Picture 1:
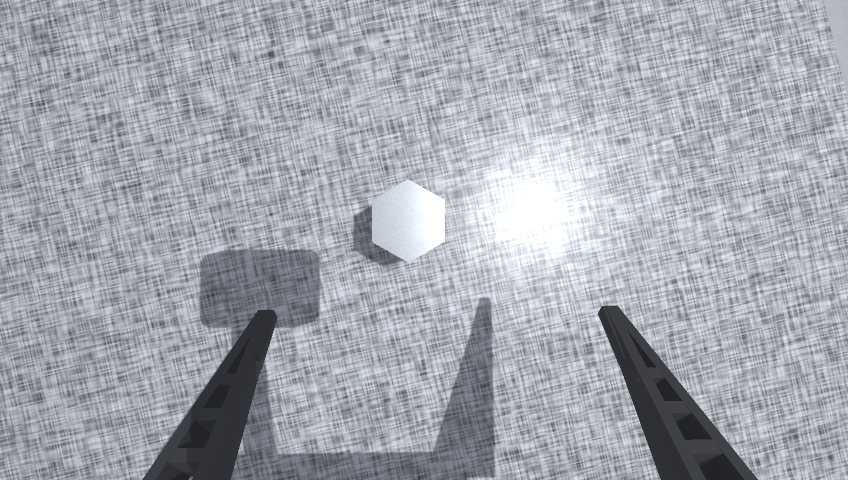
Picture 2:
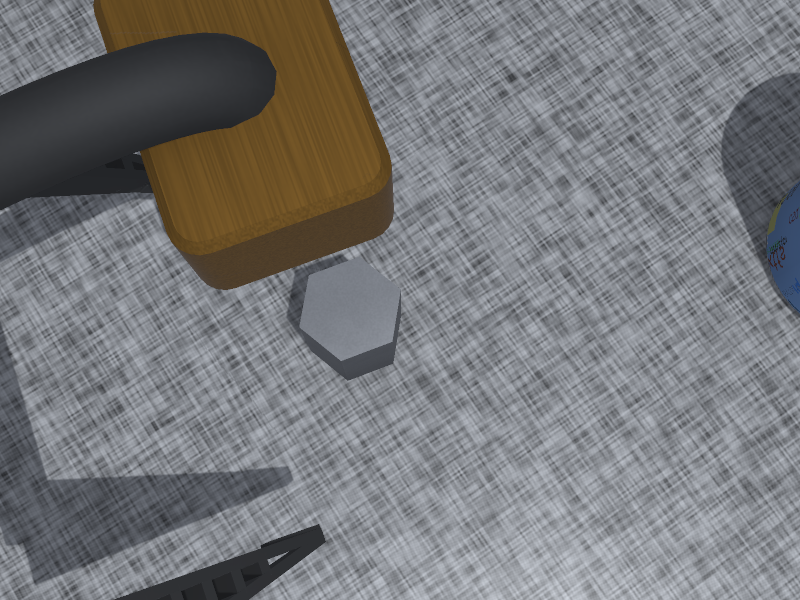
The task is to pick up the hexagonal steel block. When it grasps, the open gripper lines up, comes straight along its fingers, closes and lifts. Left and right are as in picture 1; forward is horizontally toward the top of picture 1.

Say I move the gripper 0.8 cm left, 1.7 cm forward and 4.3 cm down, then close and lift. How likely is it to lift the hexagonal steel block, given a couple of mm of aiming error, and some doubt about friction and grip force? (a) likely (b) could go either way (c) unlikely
c

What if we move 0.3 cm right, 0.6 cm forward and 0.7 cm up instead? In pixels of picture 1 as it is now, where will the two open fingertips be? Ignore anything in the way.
[276, 297] and [618, 293]

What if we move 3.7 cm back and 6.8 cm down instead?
[328, 360] and [535, 357]

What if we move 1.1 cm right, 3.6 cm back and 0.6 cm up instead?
[306, 434] and [645, 429]

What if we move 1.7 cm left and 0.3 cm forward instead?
[224, 303] and [548, 299]

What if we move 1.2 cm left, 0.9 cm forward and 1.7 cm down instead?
[261, 279] and [544, 275]

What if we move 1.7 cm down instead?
[293, 304] and [577, 301]
